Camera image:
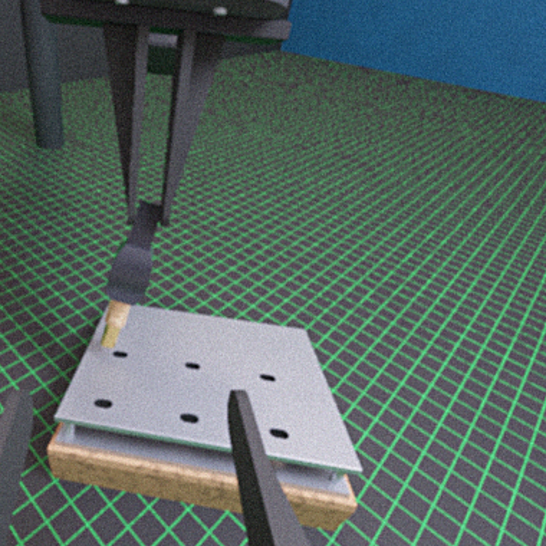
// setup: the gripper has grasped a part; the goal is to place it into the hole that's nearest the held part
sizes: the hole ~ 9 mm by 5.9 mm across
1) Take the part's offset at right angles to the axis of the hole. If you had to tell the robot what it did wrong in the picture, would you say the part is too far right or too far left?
I'd say it's too far left.

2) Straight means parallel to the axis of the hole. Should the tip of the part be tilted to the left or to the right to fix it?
The tip should be tilted to the right.
